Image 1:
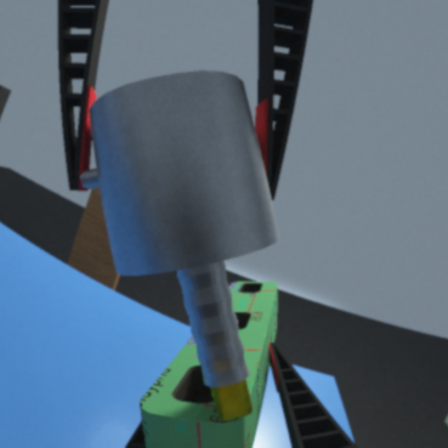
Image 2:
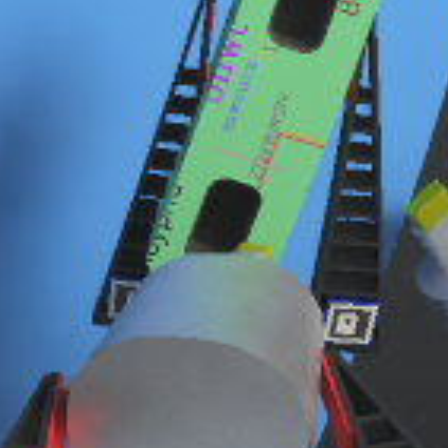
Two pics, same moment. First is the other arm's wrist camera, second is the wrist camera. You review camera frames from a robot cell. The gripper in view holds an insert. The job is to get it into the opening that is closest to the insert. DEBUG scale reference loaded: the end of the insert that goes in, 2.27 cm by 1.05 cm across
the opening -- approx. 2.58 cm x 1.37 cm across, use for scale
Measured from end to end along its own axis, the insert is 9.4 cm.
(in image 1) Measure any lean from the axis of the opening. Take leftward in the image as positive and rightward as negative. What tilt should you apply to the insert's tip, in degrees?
10°
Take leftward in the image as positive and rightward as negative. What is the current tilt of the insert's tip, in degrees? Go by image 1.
-10°
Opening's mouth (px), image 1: x=201, y=382
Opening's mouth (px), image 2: x=222, y=225
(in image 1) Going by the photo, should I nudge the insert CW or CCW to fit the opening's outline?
Nudge it 19° CW.
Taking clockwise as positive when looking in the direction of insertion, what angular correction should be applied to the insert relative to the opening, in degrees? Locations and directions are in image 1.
19°
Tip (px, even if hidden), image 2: x=253, y=279
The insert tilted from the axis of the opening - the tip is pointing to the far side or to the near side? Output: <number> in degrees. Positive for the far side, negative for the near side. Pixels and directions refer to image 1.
-2
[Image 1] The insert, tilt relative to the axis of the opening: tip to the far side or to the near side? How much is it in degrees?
Near side, 2°
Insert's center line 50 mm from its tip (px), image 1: x=197, y=255
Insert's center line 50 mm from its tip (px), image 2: x=224, y=358
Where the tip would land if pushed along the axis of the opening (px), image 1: x=232, y=404
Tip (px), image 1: x=232, y=400
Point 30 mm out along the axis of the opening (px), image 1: x=197, y=307
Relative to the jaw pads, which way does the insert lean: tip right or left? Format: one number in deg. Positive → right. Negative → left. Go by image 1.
14
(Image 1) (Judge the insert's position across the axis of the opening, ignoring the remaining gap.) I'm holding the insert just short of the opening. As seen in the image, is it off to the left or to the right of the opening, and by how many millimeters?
To the right, 10.0 mm
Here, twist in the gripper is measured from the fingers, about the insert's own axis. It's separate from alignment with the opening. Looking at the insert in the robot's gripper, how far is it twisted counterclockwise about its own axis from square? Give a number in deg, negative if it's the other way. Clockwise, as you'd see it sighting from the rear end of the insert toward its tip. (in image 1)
-5
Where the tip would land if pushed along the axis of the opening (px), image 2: x=253, y=277
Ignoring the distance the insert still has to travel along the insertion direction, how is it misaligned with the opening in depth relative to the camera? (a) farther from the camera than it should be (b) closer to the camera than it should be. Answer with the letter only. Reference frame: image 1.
b
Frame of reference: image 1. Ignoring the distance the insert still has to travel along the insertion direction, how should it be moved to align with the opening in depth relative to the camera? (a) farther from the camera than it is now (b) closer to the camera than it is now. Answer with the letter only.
a
